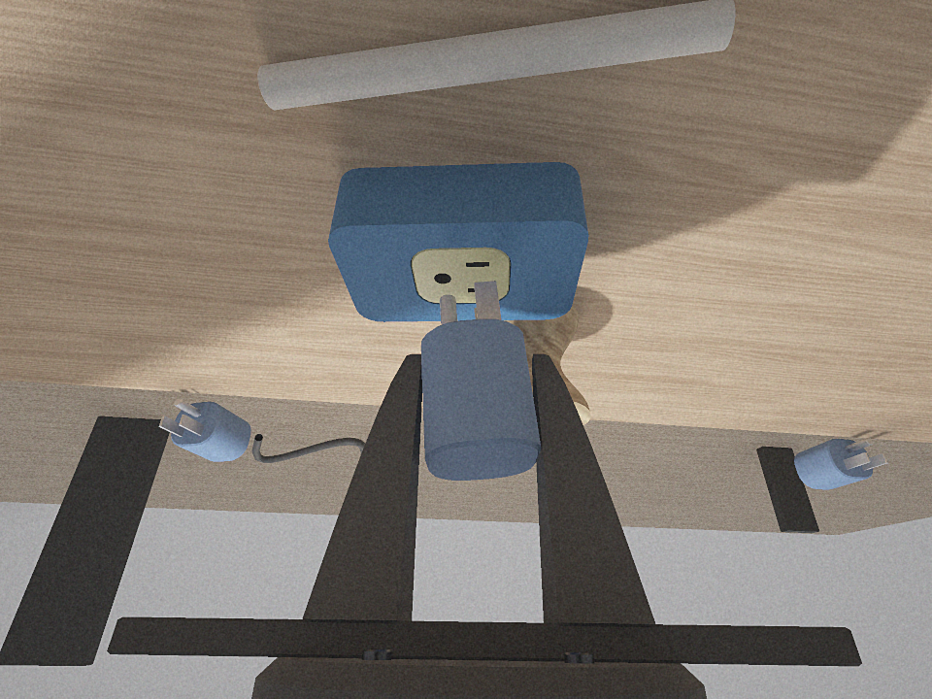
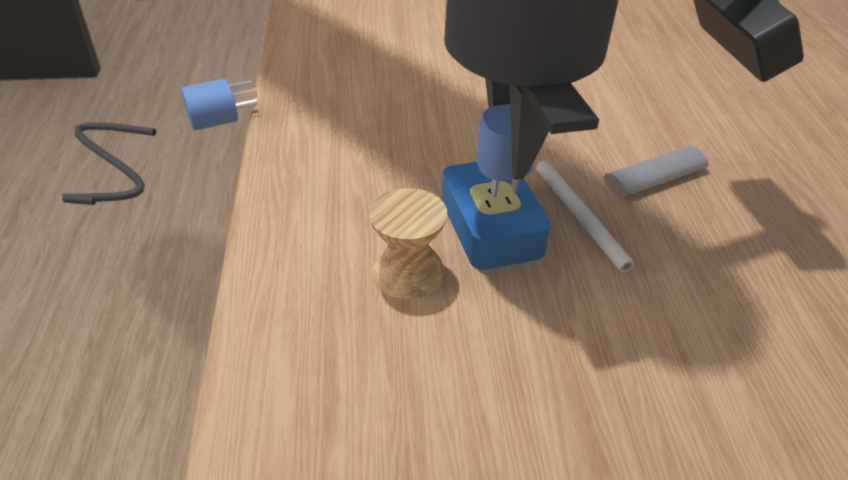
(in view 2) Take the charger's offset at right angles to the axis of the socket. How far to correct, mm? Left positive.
2.8 mm
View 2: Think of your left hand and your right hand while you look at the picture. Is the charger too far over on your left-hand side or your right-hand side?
It's too far over on the right-hand side.
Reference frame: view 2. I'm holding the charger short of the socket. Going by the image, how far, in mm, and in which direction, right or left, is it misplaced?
2.8 mm, right
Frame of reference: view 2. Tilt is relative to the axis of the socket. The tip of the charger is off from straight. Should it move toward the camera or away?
toward
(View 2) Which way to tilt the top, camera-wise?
Away from the camera.
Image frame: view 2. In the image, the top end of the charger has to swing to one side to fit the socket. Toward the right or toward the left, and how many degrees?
Toward the left, 1.7°
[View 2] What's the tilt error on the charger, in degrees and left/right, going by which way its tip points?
1.7° left
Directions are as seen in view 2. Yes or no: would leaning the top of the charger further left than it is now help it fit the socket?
yes
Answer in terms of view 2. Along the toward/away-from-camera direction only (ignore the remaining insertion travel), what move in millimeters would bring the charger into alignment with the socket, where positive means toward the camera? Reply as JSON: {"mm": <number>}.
{"mm": -0.9}
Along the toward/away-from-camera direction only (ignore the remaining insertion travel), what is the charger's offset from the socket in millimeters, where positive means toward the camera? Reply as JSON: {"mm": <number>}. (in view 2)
{"mm": 0.9}
